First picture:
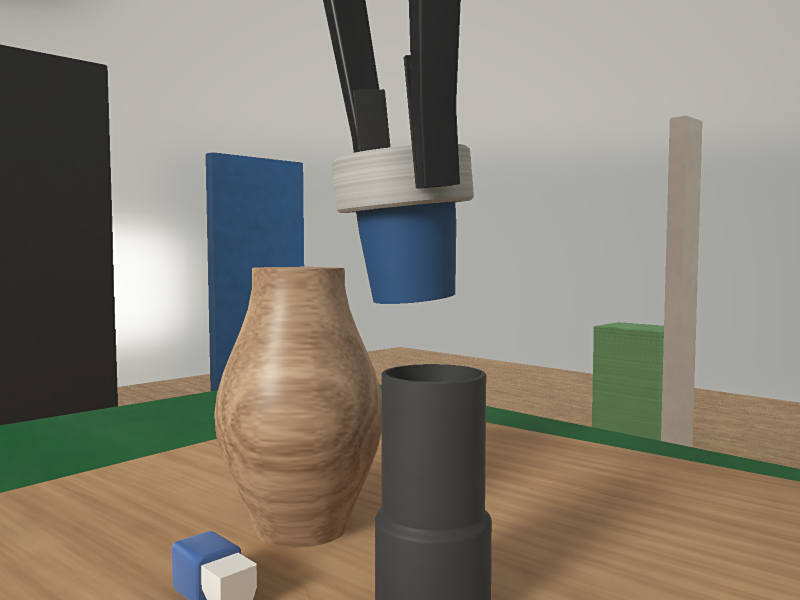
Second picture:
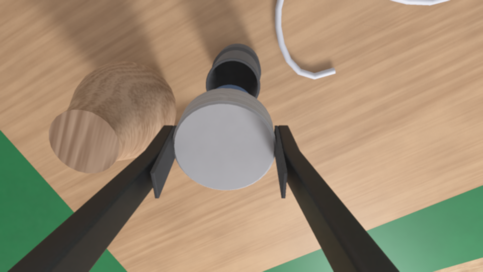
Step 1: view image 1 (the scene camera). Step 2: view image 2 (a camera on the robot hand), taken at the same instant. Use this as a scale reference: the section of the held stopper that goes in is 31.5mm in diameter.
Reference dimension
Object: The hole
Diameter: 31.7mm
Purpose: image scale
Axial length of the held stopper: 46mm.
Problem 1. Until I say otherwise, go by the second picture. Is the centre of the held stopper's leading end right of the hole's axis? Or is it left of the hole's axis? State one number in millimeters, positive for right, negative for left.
0
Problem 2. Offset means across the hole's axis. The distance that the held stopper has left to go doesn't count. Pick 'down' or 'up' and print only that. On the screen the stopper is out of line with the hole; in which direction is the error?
down
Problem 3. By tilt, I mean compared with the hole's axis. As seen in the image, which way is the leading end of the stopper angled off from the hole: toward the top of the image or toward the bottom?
top
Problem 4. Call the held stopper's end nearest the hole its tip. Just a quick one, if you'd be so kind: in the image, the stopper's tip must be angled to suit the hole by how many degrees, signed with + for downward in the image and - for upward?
+6.1°
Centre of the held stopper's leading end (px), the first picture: (414, 297)
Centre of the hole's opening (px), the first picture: (433, 372)
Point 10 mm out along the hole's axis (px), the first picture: (433, 342)
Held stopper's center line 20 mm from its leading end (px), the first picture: (408, 236)
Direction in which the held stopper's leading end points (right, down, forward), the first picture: [0.10, 0.99, 0.12]
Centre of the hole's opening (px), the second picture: (233, 86)
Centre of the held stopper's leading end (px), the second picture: (230, 107)
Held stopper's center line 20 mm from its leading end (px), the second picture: (227, 123)
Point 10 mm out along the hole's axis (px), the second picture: (232, 89)
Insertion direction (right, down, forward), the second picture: [0.01, -0.37, 0.93]
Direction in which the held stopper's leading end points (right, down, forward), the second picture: [0.00, -0.47, 0.88]
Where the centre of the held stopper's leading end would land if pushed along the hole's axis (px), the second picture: (232, 96)
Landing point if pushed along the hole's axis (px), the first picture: (414, 373)
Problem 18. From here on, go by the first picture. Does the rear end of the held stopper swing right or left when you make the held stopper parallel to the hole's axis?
Right
